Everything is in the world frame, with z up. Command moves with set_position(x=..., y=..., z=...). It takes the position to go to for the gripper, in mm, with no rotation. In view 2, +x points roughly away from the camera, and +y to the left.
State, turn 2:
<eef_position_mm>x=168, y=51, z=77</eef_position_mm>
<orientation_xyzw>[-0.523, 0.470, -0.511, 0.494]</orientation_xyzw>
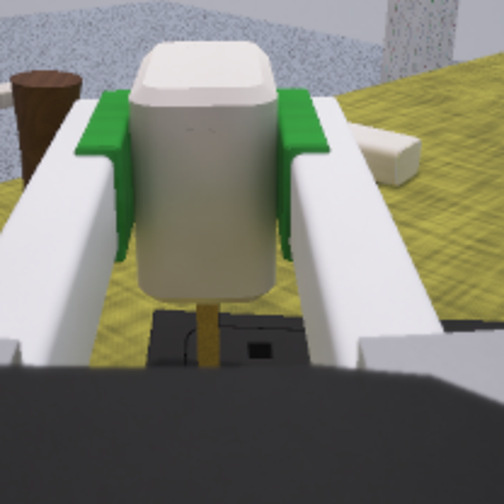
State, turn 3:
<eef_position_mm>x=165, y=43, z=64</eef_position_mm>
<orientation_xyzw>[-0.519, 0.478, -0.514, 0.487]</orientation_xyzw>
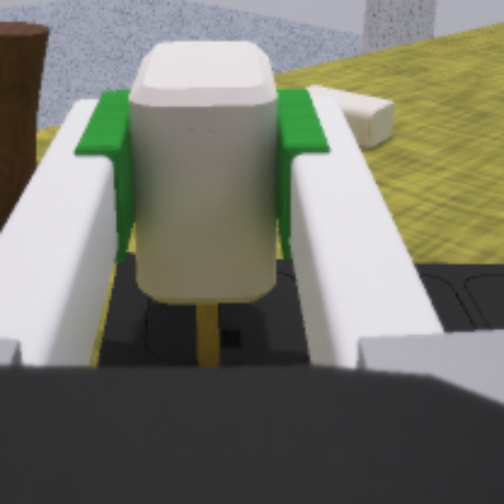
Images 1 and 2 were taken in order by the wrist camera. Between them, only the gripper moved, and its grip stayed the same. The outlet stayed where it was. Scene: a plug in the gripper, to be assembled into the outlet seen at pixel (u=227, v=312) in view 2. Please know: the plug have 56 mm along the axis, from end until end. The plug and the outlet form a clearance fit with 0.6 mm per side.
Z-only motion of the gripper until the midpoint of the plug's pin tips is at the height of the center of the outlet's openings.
set_position(x=165, y=43, z=63)
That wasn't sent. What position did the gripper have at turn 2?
x=168, y=51, z=77
